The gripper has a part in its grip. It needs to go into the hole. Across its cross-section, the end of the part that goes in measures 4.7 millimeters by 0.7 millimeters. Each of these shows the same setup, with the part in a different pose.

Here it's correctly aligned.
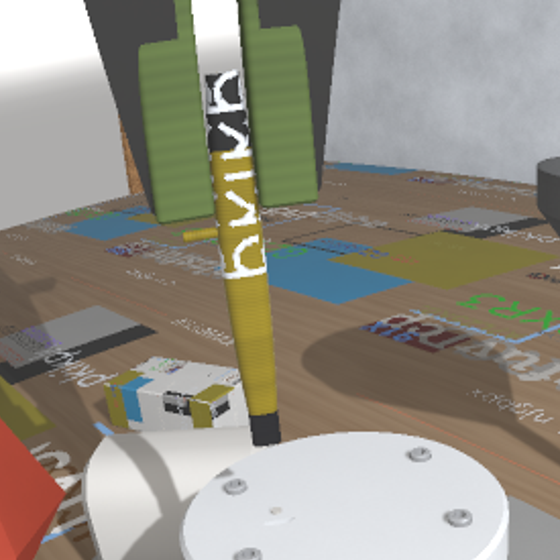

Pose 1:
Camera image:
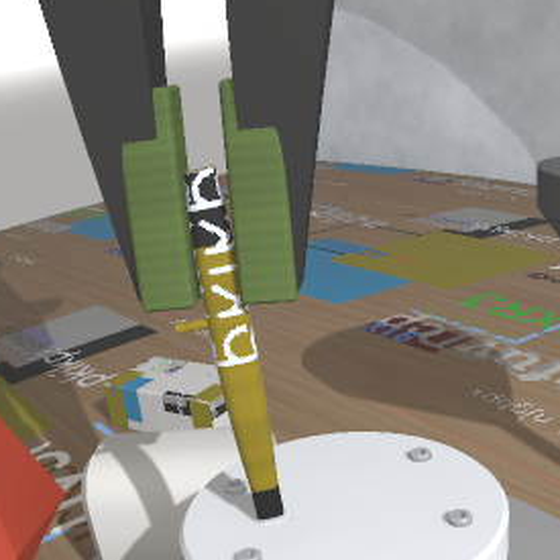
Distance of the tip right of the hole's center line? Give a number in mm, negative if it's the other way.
-1.2

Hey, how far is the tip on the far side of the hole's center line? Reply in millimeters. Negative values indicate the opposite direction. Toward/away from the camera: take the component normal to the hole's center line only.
-0.2

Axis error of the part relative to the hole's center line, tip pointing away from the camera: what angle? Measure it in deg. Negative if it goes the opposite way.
-1

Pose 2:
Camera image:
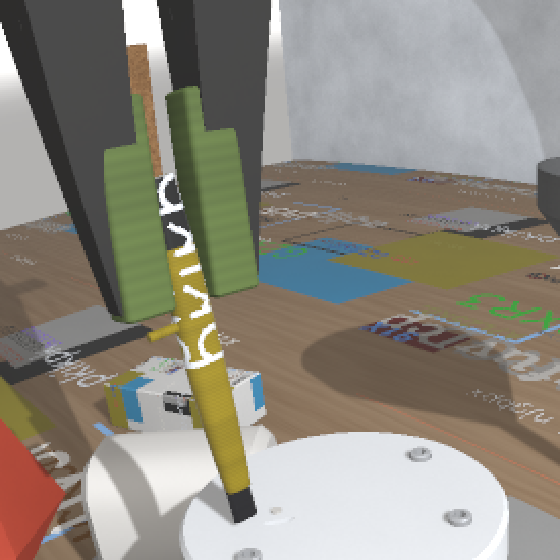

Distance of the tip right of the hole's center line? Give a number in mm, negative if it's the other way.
-5.3

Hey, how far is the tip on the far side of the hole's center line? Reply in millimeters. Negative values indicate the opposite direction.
+1.2

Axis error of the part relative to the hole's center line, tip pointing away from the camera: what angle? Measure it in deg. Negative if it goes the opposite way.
-5

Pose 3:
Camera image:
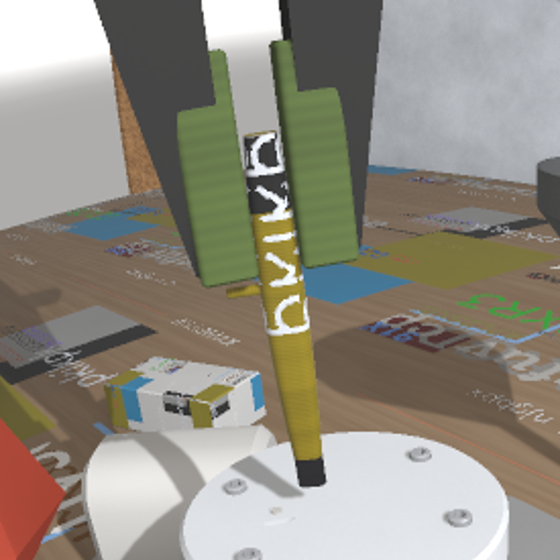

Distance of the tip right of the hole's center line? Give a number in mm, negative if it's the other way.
+6.5

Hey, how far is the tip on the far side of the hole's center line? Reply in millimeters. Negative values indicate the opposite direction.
+0.8

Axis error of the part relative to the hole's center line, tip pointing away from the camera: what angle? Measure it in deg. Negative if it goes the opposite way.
+3

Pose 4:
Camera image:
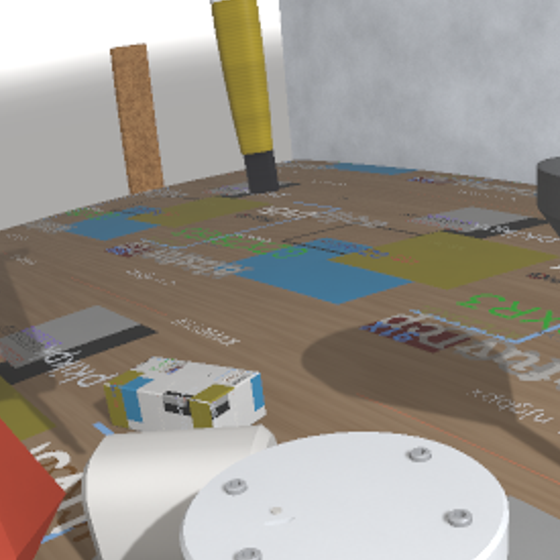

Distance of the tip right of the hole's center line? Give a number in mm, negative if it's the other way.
+4.1

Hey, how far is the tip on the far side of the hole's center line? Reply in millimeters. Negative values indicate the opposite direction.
+0.3

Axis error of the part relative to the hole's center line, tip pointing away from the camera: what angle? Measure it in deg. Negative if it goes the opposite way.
-2

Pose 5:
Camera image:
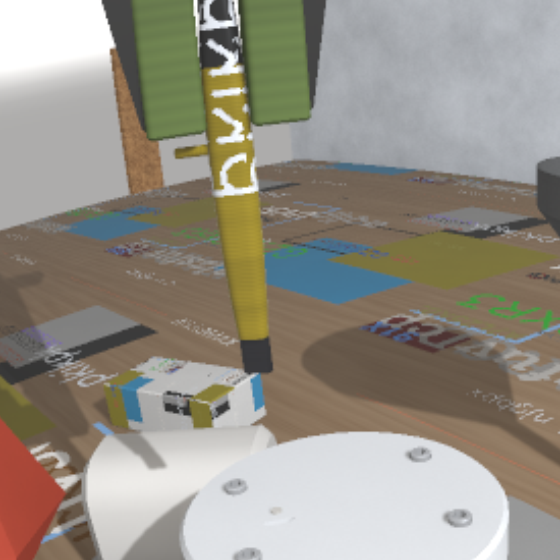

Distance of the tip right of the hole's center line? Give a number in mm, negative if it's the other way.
+0.1

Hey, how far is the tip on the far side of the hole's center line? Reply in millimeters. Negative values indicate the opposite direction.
+1.3

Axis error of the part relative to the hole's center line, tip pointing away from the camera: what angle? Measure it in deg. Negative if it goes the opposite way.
0

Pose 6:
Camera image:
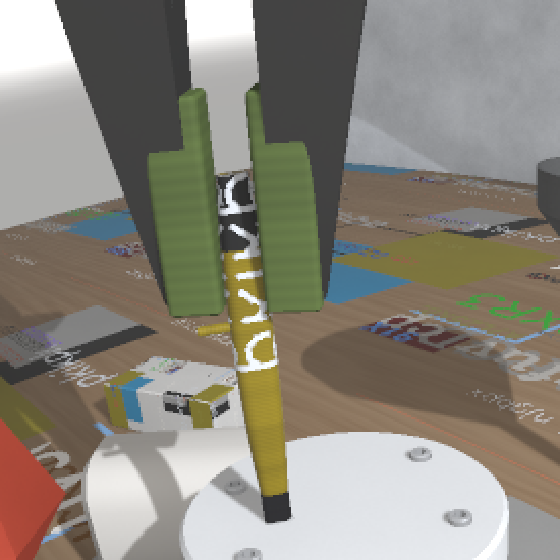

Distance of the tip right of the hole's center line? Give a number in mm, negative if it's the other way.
0.0

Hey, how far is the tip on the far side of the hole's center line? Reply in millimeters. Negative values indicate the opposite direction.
0.0

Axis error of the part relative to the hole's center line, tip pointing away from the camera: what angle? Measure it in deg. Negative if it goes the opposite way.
0

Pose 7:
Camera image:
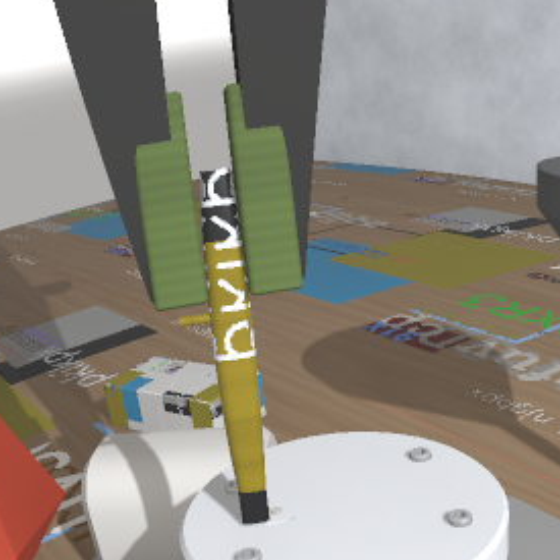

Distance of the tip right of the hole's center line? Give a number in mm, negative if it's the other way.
-3.8

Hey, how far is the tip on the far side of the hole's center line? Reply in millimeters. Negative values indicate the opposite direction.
-0.1

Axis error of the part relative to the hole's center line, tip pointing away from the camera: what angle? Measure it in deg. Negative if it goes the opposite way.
-10
